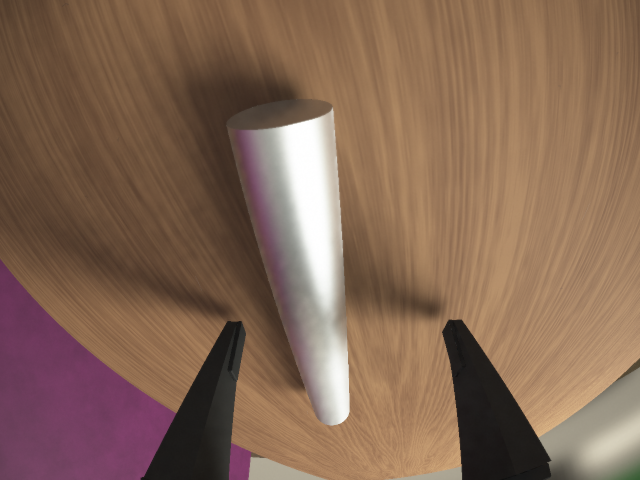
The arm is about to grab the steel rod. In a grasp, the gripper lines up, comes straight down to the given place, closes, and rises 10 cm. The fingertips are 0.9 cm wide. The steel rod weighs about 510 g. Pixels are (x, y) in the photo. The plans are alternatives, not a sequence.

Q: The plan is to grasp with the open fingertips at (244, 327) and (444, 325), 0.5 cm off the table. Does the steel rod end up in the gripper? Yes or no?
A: Yes

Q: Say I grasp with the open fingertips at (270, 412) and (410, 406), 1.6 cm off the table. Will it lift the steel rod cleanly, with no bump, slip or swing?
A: No.

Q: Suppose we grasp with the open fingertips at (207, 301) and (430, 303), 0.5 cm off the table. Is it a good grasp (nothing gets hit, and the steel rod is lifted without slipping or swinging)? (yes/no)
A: yes
